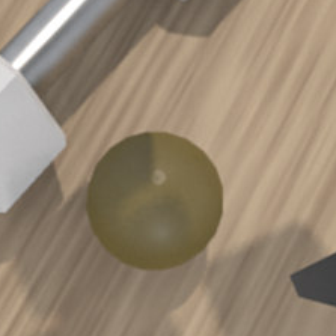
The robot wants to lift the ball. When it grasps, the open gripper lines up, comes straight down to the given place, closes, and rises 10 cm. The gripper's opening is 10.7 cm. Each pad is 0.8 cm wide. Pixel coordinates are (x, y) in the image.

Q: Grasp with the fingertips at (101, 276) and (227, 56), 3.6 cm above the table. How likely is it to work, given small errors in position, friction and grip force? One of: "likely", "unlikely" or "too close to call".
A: too close to call
